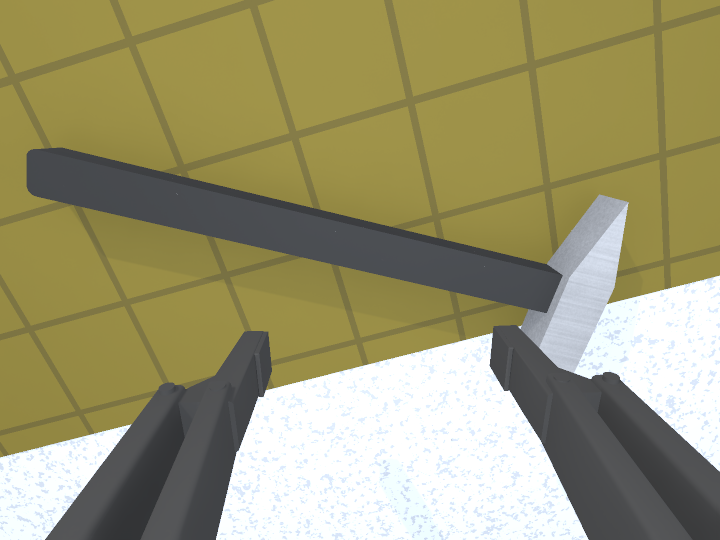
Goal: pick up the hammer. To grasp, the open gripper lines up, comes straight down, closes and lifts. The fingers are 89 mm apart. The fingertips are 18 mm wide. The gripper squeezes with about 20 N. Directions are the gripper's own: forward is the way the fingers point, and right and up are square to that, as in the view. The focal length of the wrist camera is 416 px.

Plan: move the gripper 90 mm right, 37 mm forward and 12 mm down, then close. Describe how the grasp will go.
It's held firmly, and lifts cleanly.

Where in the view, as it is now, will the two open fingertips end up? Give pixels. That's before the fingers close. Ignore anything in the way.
[467, 330] and [643, 326]
